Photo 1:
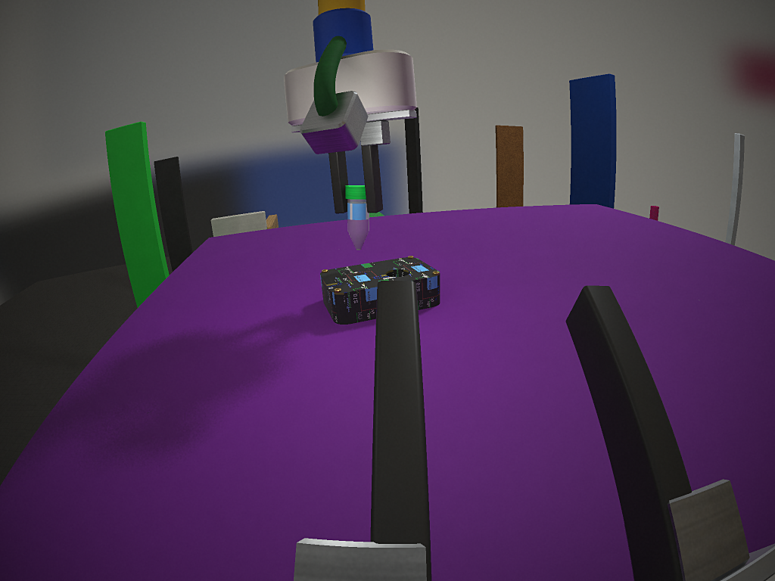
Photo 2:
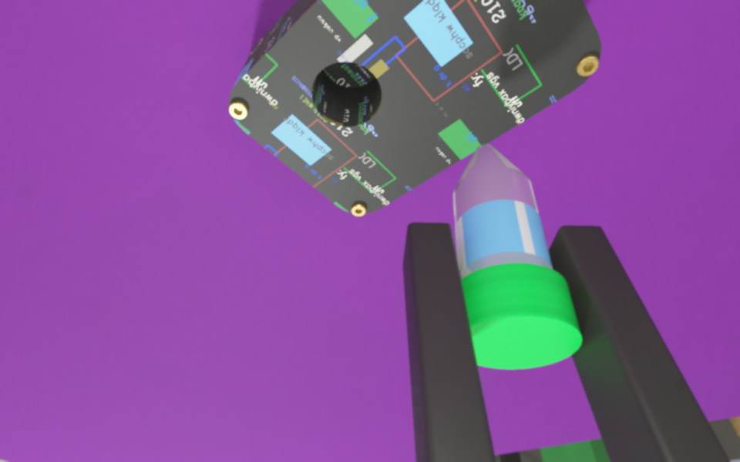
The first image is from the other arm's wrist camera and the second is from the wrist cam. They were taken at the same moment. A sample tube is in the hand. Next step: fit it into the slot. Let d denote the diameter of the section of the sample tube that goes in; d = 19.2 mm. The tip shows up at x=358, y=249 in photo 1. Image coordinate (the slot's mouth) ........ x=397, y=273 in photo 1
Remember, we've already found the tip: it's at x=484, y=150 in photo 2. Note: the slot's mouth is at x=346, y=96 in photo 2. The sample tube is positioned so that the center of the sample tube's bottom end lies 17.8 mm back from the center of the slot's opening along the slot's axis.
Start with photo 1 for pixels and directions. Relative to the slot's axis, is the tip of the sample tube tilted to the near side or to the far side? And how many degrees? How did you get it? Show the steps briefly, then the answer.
If it were straight, the sample tube would be seen about 75° from end-on
It's seen about 78° from end-on
Its tail end leans 78 - 75 = 3° to the far side, so its tip points to the near side
So: 3° to the near side
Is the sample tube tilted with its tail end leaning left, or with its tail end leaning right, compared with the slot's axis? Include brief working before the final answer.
Tip at x=358, y=249
50 mm back along its center line: x=358, y=194
If it were straight, that would be at x=354, y=194
The difference has a component of 4.2 px right
At about 1.14 px/mm, that's 4.2 / 1.14 = 3.7 mm
Its tail end leans asin(3.7 / 50) = 4° that way, so its tip points left
So: right
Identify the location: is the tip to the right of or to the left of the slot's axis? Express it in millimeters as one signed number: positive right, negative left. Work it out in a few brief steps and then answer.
Tip at x=358, y=249, slot at x=397, y=273
Gap along the axis ≈ 17.8 mm
Pushed straight in, it lands at x=359, y=268
Its miss has a component of 37.2 px left
Scale that way ≈ 1.12 px/mm
Offset = 37.2 / 1.12 = 33.2 mm
So: -33.2
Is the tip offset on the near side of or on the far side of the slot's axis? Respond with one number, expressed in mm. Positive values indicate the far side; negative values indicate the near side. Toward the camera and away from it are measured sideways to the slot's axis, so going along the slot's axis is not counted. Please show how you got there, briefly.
Photo 1: tip at x=358, y=249, slot at x=397, y=273
Photo 2: tip at x=484, y=150, slot at x=346, y=96
Let g be the gap along the axis, d the offset away from photo 1's camera, and s the offset to the right in photo 1
s ≈ -33.2 mm
In photo 1 it looks 23.2 mm out along the axis: 0.95 g + 0.32 d + 0.02 s = 23.2
In photo 2 it looks 9.2 mm out along the axis: 0.48 g + 0.74 d + 0.46 s = 9.2
Solving: g = 17.9 mm, d = 21.5 mm
So: +21.5
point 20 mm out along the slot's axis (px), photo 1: x=396, y=250
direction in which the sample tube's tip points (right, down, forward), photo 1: [-0.02, 0.95, 0.31]
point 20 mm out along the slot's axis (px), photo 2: x=342, y=134
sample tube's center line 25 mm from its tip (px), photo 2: x=495, y=218
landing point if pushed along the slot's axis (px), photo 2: x=474, y=116
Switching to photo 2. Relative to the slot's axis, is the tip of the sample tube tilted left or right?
right
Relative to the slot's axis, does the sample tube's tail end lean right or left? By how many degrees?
3° left
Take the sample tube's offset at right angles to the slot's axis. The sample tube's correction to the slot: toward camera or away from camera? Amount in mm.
Toward camera, 12.3 mm.
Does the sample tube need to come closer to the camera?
Yes.
